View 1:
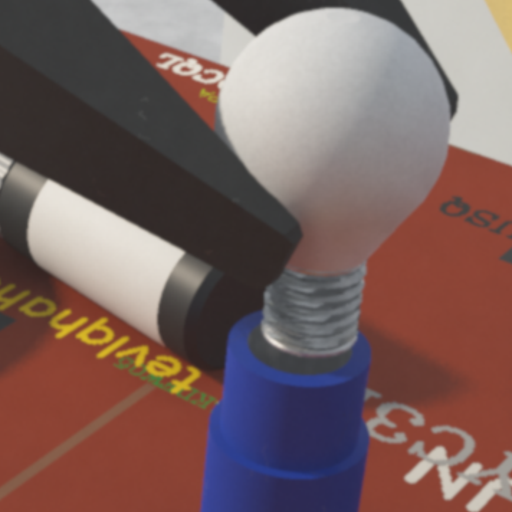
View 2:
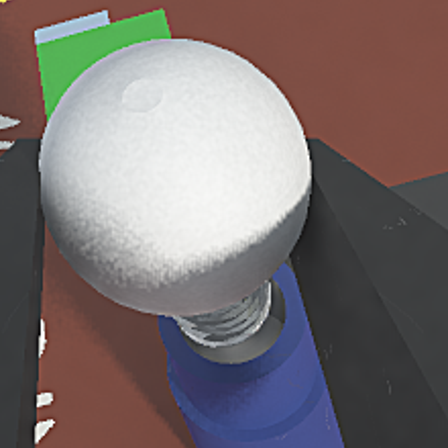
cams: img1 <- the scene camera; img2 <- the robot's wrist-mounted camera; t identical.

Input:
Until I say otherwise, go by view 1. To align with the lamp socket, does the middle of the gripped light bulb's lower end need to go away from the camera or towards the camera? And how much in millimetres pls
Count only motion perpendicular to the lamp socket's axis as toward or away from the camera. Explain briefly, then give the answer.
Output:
View 1: leading end at [308, 334], lamp socket at [299, 345]
View 2: leading end at [221, 300], lamp socket at [230, 311]
Let g be the gap along the axis, d the offset away from view 1's camera, and s the offset to the right in view 1
s ≈ 1.3 mm
In view 1 it looks 2.2 mm out along the axis: 0.84 g + 0.54 d = 2.2
In view 2 it looks -1.0 mm across the axis (right is positive): -0.9 d - 0.44 s = -1.0
Solving: g = 2.3 mm, d = 0.5 mm
So: 0.5 mm towards

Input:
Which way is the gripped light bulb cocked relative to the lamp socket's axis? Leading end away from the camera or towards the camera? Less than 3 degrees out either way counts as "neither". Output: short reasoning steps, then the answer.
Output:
Leading end at [308, 334]
50 mm back along its center line: [338, 63]
If it were straight, that would be at [343, 68]
The difference has a component of 4.7 px away from the camera
At about 2.54 px/mm, that's 4.7 / 2.54 = 1.9 mm
Its tail end leans asin(1.9 / 50) = 2° that way, so its leading end points towards the camera
So: neither

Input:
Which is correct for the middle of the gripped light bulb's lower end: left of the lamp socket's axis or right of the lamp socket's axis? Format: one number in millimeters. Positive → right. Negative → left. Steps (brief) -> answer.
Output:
Leading end at [308, 334], lamp socket at [299, 345]
Gap along the axis ≈ 2.3 mm
Pushed straight in, it lands at [307, 345]
Its miss has a component of 7.7 px right
Scale that way ≈ 5.79 px/mm
Offset = 7.7 / 5.79 = 1.3 mm
So: 1.3
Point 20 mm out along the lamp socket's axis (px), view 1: [312, 246]
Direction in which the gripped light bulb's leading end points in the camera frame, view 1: [-0.03, 0.87, 0.50]
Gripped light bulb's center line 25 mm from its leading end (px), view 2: [192, 224]
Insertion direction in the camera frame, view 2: [0.25, 0.68, 0.69]
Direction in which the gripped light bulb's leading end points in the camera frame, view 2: [0.27, 0.65, 0.71]
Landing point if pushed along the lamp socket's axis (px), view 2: [223, 307]
